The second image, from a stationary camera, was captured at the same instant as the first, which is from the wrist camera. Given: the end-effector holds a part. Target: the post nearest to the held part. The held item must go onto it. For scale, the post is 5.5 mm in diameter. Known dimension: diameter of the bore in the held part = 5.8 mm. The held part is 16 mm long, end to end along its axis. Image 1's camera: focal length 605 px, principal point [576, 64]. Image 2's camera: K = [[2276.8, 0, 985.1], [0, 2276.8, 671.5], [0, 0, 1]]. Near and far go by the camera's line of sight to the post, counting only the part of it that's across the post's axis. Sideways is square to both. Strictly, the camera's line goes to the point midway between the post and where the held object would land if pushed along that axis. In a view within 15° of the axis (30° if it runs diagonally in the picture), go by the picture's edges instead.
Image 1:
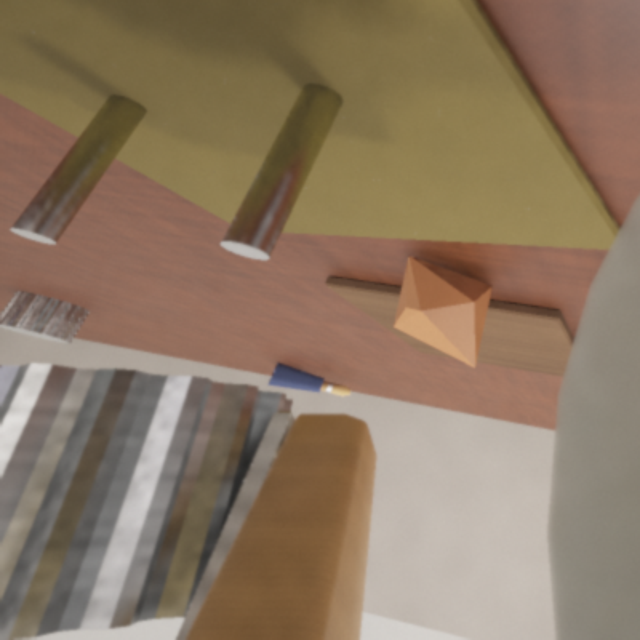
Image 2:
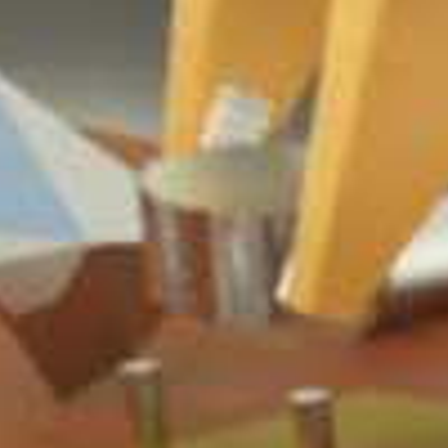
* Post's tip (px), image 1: [245, 250]
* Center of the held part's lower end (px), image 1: [109, 392]
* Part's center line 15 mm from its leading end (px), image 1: [32, 587]
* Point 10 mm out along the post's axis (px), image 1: [198, 344]
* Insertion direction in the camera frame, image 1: [0.17, -0.79, 0.58]
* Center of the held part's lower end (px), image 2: [272, 284]
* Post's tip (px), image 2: [309, 395]
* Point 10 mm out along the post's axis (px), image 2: [301, 328]
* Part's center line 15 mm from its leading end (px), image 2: [264, 185]
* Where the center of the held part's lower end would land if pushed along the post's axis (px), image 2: [285, 388]
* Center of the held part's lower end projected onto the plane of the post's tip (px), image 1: [192, 243]
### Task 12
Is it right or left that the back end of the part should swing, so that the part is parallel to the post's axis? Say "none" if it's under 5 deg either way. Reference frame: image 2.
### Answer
none
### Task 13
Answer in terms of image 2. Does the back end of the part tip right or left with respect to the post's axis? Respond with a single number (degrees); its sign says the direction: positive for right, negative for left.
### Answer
3
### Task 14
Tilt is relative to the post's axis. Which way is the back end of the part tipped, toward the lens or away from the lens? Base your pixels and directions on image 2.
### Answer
Toward the lens
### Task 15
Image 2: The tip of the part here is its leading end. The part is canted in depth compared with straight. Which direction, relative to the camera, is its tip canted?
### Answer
Away from the camera
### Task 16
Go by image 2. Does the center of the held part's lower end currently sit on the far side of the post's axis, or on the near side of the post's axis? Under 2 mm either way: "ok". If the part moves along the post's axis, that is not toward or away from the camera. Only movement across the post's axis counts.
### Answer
Far side
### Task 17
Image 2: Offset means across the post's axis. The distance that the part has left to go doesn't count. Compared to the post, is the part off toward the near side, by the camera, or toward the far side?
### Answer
Toward the far side, 6.2 mm.
